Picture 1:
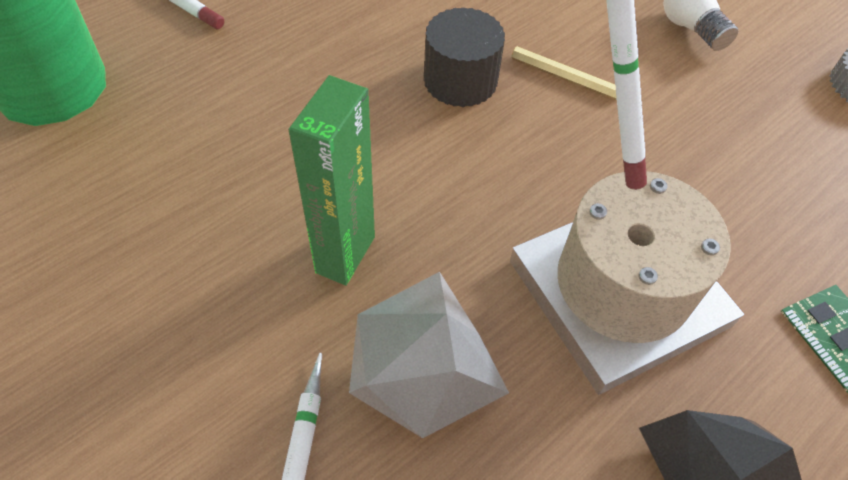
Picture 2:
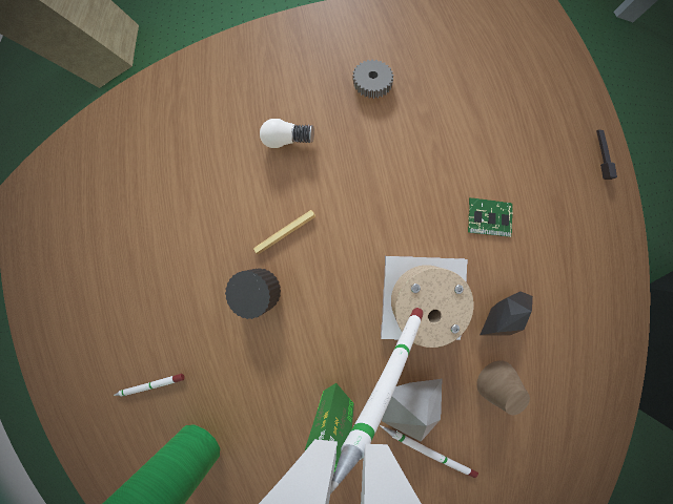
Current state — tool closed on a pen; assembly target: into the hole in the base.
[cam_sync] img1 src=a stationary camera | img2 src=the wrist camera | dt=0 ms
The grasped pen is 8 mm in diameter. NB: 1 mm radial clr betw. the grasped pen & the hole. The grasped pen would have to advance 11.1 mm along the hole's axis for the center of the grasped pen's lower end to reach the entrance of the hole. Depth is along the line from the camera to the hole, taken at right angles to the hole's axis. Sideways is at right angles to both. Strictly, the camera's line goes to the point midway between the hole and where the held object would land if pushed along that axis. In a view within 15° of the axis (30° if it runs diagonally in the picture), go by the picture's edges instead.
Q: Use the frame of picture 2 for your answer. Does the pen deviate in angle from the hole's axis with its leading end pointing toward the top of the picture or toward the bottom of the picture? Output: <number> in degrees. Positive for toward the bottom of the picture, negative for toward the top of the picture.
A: -10
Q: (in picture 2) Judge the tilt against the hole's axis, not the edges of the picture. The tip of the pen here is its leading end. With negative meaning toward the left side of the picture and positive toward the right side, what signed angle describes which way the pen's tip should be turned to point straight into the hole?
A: -18°
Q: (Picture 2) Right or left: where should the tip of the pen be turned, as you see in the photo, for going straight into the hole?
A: left
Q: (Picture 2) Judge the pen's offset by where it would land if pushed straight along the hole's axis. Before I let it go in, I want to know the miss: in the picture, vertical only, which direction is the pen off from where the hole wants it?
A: Up
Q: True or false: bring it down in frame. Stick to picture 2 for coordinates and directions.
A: True
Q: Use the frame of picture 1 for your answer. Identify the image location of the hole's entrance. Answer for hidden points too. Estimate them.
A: (640, 234)
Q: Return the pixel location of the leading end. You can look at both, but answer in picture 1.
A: (636, 184)
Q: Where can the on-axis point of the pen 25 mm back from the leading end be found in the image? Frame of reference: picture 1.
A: (631, 133)
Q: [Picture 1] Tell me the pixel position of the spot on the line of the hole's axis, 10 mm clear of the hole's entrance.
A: (648, 219)
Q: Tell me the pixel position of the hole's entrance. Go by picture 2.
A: (434, 316)
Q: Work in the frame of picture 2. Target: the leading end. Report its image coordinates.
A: (417, 312)
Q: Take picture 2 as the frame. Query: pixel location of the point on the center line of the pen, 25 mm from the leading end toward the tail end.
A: (411, 328)
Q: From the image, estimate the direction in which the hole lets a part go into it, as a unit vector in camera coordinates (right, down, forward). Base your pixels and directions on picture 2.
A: [0.10, -0.01, 1.00]
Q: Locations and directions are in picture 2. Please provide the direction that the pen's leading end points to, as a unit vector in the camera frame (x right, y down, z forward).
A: [0.40, -0.19, 0.90]
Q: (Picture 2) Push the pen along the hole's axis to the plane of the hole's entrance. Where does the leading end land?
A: (415, 309)
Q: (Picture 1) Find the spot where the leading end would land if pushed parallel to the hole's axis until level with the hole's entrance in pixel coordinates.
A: (628, 201)
